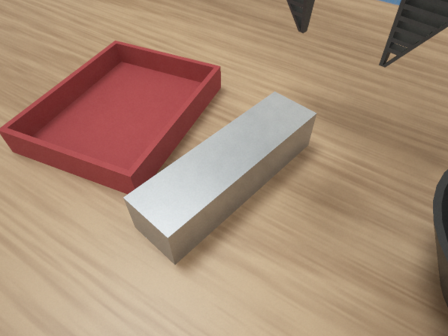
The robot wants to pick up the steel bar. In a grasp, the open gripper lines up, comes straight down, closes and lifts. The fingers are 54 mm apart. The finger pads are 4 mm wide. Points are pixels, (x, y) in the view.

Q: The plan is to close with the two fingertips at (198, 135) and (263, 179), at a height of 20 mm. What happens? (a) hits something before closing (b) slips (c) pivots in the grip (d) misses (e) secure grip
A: e
